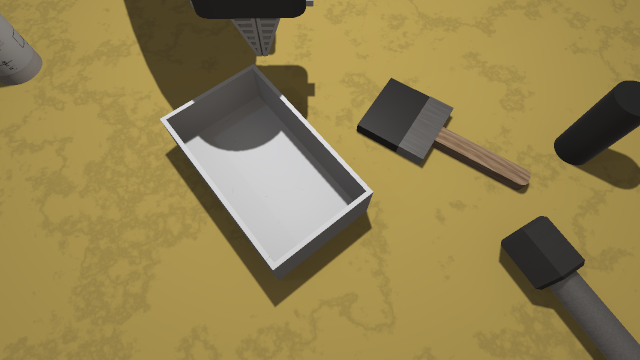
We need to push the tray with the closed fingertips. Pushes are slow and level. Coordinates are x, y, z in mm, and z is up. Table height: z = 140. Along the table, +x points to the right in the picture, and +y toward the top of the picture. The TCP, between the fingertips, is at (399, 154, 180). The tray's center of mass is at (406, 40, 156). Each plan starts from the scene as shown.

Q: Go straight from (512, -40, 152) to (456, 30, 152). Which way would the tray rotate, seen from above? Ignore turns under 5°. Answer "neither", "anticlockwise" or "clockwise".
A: anticlockwise

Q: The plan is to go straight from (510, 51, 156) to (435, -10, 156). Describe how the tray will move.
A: It slides, and turns clockwise by about 35° (seen from above).

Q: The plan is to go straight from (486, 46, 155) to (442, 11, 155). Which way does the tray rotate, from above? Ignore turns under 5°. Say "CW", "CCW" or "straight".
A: CW

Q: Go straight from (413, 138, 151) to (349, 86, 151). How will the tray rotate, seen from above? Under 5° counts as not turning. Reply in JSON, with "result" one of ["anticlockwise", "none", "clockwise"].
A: {"result": "anticlockwise"}

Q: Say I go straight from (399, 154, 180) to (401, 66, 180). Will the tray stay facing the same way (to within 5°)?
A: No.

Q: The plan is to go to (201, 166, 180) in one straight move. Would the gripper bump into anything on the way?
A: No.

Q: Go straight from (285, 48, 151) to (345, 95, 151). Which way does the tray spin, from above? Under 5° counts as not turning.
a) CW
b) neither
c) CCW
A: a

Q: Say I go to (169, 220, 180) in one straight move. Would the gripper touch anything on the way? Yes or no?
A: No

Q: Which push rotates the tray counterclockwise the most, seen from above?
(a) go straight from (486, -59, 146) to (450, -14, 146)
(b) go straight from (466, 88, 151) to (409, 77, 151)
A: (b)

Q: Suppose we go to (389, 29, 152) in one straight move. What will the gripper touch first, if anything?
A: The tray
